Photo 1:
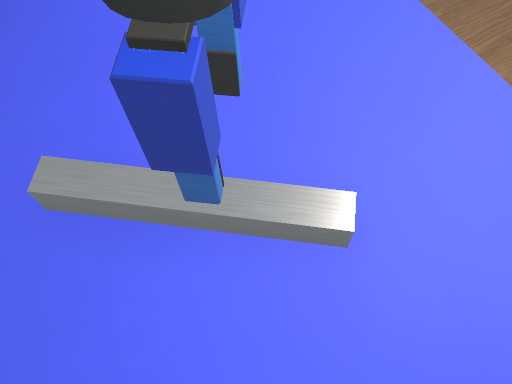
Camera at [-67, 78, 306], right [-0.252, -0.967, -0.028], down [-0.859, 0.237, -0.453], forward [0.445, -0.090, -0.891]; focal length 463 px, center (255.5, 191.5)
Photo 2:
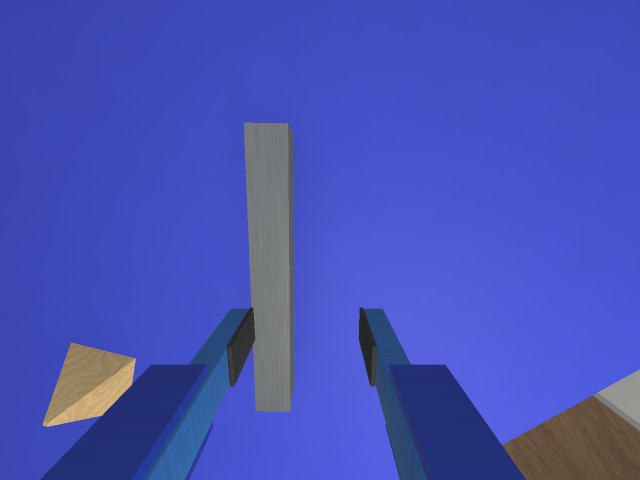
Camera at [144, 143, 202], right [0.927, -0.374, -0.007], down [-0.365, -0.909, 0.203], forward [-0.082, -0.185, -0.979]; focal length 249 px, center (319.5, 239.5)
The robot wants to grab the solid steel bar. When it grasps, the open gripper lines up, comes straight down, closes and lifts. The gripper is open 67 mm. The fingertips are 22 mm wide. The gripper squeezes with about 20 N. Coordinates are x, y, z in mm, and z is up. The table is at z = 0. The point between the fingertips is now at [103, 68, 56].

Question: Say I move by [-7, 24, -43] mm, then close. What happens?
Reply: It's held firmly, and lifts cleanly.

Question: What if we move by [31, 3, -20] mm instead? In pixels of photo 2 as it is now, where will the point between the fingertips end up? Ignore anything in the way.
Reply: [347, 288]

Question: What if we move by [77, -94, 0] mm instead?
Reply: [462, 401]

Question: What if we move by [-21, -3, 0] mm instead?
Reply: [279, 337]
